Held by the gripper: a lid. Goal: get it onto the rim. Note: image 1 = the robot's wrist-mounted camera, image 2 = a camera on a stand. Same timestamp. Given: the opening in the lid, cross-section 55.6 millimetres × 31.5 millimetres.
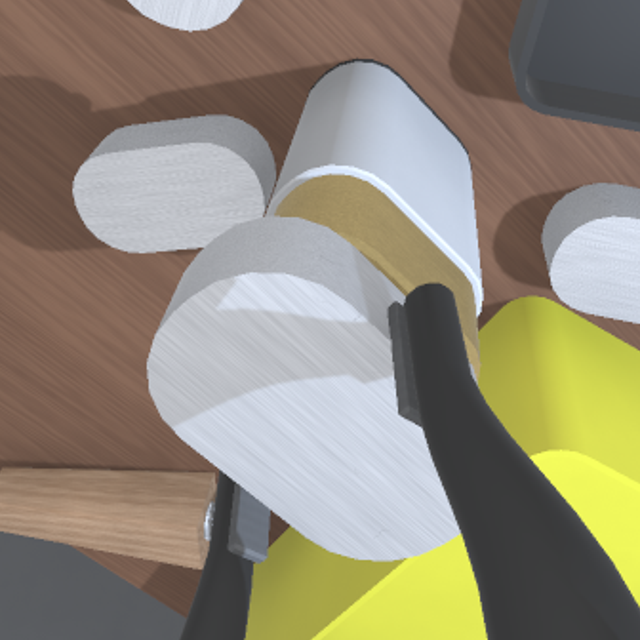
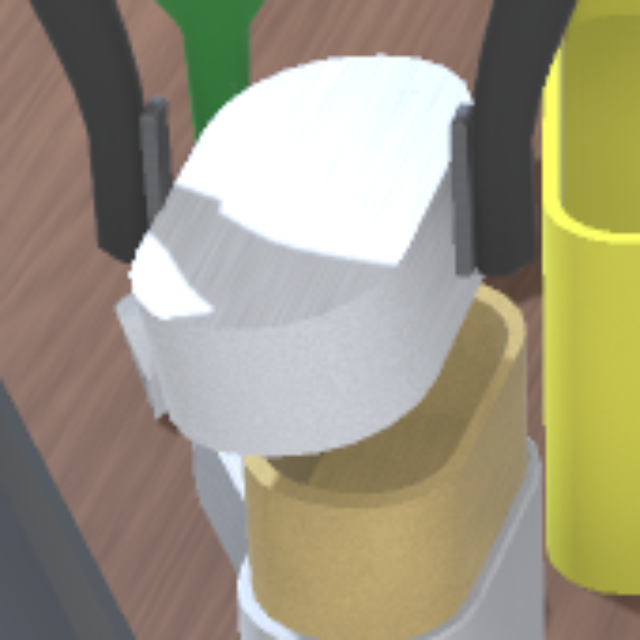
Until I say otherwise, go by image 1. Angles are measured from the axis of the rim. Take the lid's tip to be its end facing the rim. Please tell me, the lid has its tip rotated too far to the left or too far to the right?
Too far to the left.

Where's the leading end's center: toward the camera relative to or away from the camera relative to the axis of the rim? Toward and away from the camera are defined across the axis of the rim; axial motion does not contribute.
toward

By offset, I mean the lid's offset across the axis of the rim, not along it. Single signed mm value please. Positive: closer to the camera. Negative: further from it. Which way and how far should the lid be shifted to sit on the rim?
-9.2

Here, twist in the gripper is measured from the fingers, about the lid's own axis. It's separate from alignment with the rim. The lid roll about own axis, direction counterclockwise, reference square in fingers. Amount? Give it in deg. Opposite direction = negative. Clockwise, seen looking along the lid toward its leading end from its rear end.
-7

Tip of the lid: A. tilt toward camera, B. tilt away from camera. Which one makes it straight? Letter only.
A

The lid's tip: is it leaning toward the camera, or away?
away
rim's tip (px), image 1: (367, 331)
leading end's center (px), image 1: (330, 355)
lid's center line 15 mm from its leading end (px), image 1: (327, 409)
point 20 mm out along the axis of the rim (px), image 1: (359, 402)
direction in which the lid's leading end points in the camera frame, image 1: [0.03, -0.40, 0.92]
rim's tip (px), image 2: (385, 386)
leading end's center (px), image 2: (334, 314)
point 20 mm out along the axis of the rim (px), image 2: (380, 262)
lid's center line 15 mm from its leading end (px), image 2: (310, 219)
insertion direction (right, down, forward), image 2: [0.11, 0.79, 0.61]
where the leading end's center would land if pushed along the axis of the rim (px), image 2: (340, 430)
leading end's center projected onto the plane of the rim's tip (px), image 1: (341, 291)
